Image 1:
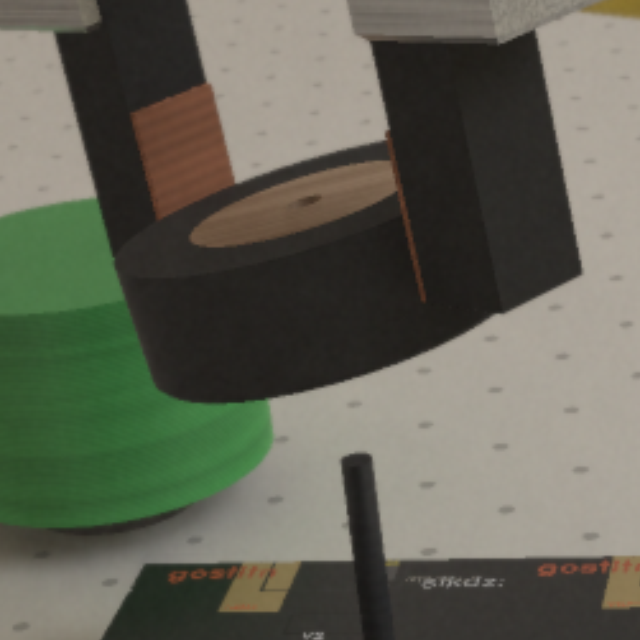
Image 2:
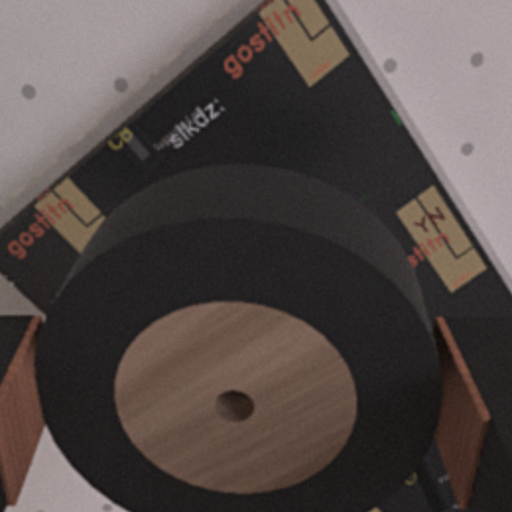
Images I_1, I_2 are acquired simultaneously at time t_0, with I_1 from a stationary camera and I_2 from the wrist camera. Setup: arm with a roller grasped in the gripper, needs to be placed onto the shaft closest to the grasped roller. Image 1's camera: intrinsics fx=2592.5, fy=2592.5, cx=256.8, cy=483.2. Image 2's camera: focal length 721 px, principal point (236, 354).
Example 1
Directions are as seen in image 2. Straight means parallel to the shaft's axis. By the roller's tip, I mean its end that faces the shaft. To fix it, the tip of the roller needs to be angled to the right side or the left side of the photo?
It needs to be angled to the left side.
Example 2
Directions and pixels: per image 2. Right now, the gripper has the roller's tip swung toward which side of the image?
Right
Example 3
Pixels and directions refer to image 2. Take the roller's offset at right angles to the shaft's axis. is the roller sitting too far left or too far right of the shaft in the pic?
too far left
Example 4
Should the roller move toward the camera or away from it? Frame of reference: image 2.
away
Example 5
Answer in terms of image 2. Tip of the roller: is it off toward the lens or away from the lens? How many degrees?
Toward the lens, 2°
